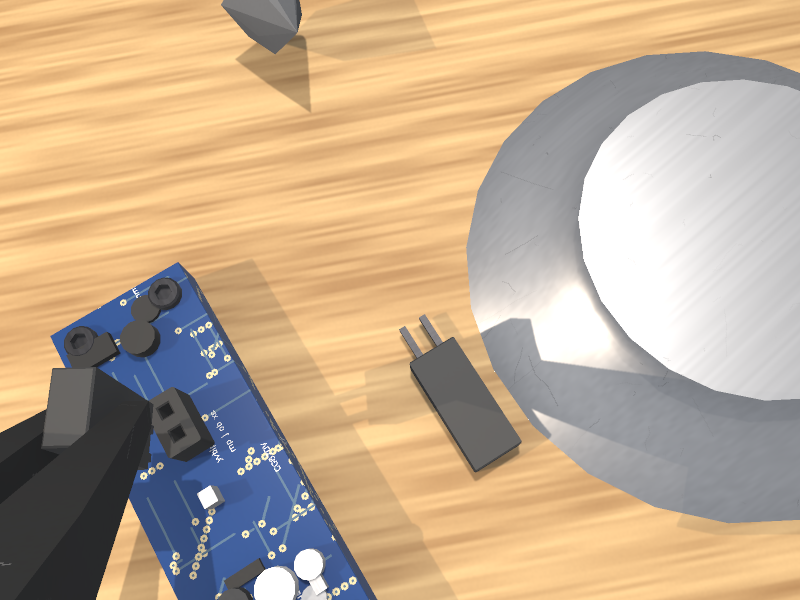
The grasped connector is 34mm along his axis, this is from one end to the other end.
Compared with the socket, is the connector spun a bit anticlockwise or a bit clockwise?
clockwise

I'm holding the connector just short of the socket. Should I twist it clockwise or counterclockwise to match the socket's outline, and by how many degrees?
Counterclockwise, 30 degrees.

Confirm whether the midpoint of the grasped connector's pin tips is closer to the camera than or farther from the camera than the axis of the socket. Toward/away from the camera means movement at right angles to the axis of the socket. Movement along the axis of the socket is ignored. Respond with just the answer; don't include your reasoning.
Farther

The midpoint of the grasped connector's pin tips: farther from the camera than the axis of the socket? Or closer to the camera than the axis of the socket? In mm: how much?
1 mm farther

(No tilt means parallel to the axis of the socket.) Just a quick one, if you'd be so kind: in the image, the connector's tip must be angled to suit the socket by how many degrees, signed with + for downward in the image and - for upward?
-4°

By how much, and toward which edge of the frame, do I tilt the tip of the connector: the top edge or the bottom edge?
4° toward the top edge

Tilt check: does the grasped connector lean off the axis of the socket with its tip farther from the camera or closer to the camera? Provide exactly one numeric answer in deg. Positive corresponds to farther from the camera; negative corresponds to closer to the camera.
3

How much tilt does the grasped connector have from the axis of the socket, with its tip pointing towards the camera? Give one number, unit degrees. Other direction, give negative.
-3

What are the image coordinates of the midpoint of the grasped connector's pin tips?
(148, 444)

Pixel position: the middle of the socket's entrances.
(171, 421)

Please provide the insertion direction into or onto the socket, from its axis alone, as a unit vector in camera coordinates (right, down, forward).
[0.05, 0.30, 0.95]

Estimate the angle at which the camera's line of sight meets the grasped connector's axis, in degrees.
20

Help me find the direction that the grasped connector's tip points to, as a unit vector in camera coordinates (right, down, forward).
[-0.02, 0.34, 0.94]

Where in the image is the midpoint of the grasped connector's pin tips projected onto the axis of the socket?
(163, 418)

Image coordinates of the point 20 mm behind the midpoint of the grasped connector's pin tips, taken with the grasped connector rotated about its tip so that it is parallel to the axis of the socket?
(98, 431)

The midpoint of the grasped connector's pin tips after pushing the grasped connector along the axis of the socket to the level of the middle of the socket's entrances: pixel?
(156, 446)
